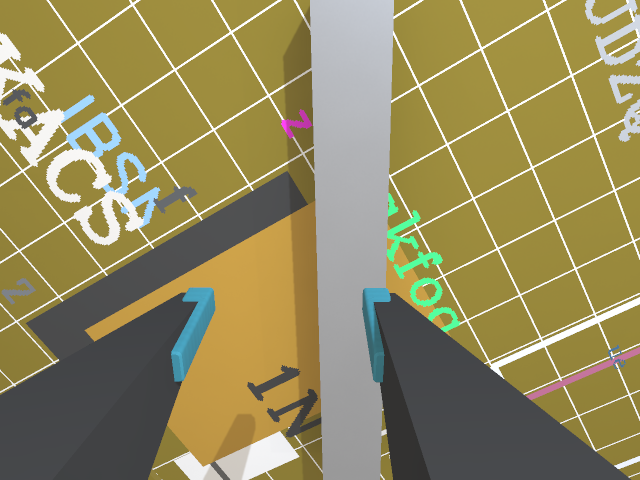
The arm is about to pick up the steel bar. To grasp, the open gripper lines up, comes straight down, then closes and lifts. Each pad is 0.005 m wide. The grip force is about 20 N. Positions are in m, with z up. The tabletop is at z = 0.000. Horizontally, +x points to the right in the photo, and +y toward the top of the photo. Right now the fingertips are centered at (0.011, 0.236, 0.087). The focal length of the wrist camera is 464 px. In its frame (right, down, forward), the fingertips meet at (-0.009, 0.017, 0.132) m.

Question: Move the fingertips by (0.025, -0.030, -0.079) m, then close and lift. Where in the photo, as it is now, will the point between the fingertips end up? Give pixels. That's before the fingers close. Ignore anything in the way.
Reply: (356, 278)

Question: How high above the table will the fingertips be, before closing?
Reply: 0.008 m

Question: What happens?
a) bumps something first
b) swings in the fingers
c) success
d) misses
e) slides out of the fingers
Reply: c

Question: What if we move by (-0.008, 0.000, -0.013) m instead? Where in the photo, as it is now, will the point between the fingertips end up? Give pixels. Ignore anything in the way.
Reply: (265, 279)

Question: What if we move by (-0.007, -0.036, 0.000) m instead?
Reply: (268, 402)

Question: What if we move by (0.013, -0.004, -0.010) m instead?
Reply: (333, 294)

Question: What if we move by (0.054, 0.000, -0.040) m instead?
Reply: (444, 248)

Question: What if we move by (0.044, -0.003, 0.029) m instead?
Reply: (472, 371)

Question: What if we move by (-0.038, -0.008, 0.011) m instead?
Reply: (146, 344)

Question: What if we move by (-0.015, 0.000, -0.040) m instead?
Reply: (256, 248)

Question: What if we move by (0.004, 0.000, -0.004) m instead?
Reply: (302, 293)
